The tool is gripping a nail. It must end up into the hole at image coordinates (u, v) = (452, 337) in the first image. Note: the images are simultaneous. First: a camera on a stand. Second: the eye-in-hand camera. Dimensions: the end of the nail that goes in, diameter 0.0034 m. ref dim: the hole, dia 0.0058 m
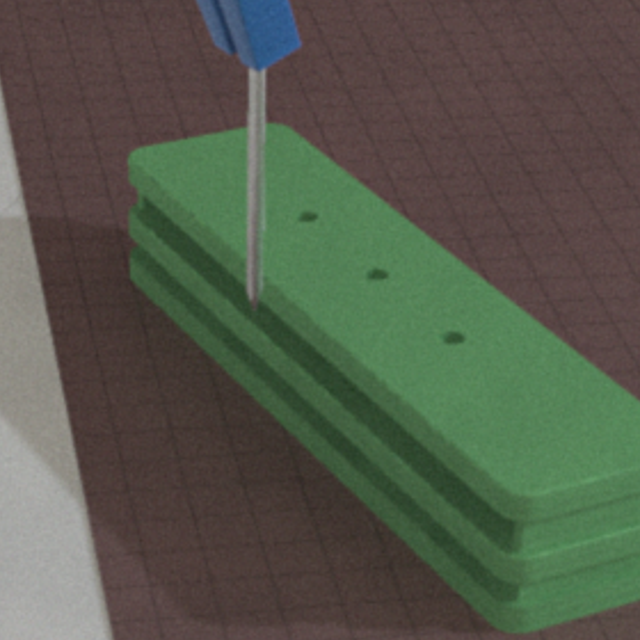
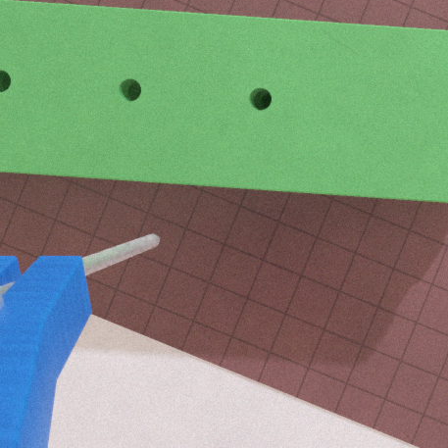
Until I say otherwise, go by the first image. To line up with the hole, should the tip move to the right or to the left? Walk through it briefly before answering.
Tip at [254, 310], hole at [452, 337]
Gap along the axis ≈ 4.7 mm
Pushed straight in, it lands at [254, 329]
Its miss has a component of 198.4 px to the left
Scale that way ≈ 4.65 px/mm
Offset = 198.4 / 4.65 = 42.7 mm
Final answer: Right

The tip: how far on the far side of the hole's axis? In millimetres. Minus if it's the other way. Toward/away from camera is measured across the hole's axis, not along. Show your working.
Tip at [254, 310], hole at [452, 337]
Gap along the axis ≈ 4.7 mm
Pushed straight in, it lands at [254, 329]
Its miss has a component of 1.6 px further from the camera
Scale that way ≈ 2.17 px/mm
Offset = 1.6 / 2.17 = 0.7 mm
Final answer: 0.7

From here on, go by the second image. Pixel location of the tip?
[159, 238]

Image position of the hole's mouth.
[260, 99]

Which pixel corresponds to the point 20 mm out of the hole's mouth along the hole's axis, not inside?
[243, 92]

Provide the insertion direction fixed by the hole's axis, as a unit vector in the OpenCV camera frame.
[0.00, -0.01, 1.00]

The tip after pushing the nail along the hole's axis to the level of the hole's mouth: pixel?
[165, 235]
